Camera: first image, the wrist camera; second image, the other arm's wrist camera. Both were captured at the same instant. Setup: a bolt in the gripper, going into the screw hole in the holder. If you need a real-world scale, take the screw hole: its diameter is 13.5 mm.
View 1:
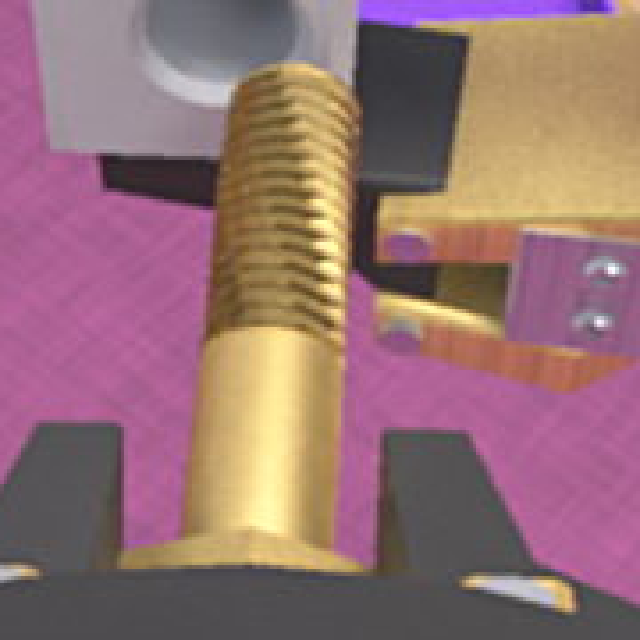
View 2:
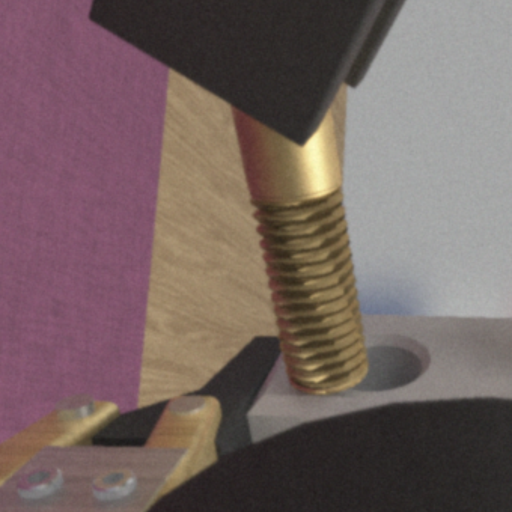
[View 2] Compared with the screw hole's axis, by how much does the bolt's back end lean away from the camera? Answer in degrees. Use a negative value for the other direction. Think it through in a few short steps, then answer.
Tip at (328, 374)
30 mm back along its center line: (293, 172)
If it were straight, that would be at (302, 174)
The difference has a component of 3.3 px farther from the camera
At about 2.44 px/mm, that's 3.3 / 2.44 = 1.4 mm
Its back end leans asin(1.4 / 30) = 3° that way, so its tip points closer to the camera
Answer: 3
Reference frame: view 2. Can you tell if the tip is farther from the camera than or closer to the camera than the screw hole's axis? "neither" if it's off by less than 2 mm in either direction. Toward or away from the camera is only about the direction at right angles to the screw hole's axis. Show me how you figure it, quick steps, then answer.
View 2: tip at (328, 374), screw hole at (378, 361)
View 1: tip at (293, 106), screw hole at (220, 38)
Let g be the gap along the axis, d the offset away from view 2's camera, and s the offset to the right in view 2
s ≈ -7.5 mm
In view 2 it looks -1.2 mm out along the axis: 0.84 g + 0.54 d + 0.02 s = -1.2
In view 1 it looks 7.0 mm across the axis (right is positive): -0.95 d - 0.33 s = 7.0
Solving: g = 1.8 mm, d = -4.8 mm
Answer: Closer
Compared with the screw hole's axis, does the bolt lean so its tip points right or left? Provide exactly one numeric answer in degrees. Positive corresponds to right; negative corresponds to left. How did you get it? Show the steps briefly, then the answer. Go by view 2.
Tip at (328, 374)
30 mm back along its center line: (293, 172)
If it were straight, that would be at (302, 174)
The difference has a component of 10.0 px left
At about 8.17 px/mm, that's 10.0 / 8.17 = 1.2 mm
Its back end leans asin(1.2 / 30) = 2° that way, so its tip points right
Answer: 2
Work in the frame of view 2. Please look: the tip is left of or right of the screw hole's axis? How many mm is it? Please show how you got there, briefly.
Tip at (328, 374), screw hole at (378, 361)
Gap along the axis ≈ 1.8 mm
Pushed straight in, it lands at (330, 384)
Its miss has a component of 50.4 px left
Scale that way ≈ 6.72 px/mm
Offset = 50.4 / 6.72 = 7.5 mm
Answer: Left, 7.5 mm
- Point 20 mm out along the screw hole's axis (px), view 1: (206, 211)
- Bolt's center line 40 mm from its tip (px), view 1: (259, 500)
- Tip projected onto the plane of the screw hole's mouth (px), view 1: (294, 91)
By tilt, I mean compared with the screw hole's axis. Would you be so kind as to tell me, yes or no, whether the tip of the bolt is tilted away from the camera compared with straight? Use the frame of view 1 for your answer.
No
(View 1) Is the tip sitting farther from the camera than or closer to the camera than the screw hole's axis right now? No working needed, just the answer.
Farther
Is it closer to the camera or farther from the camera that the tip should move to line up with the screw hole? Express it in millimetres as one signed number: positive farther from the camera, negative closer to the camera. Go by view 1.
-5.8
